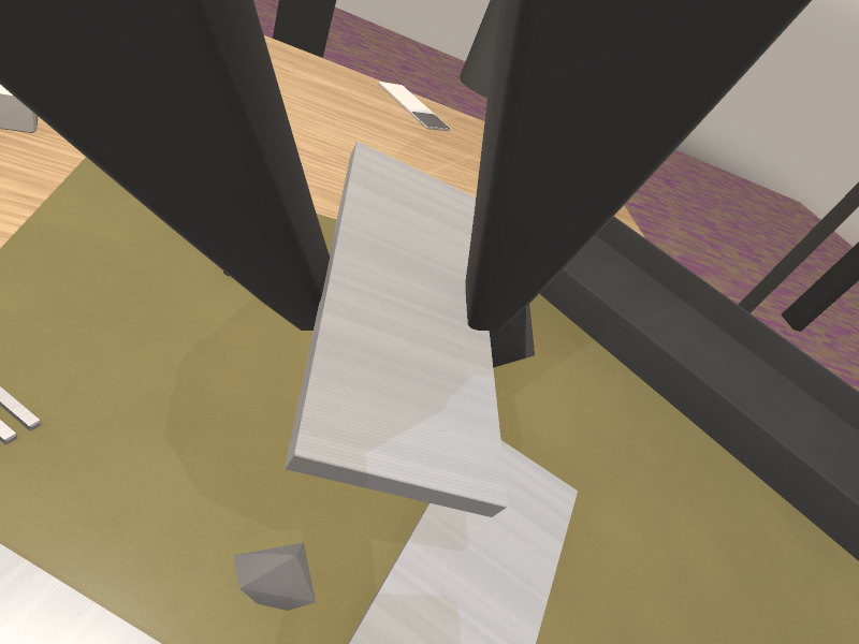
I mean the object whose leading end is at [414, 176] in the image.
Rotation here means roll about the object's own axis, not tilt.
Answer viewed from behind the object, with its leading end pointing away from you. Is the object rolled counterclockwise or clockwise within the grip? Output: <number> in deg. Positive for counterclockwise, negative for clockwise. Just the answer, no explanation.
-28
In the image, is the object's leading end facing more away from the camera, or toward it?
Away
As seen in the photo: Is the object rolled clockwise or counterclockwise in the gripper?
Clockwise
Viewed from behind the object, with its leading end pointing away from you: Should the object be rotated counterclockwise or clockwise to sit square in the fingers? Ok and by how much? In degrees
Counterclockwise, 28°
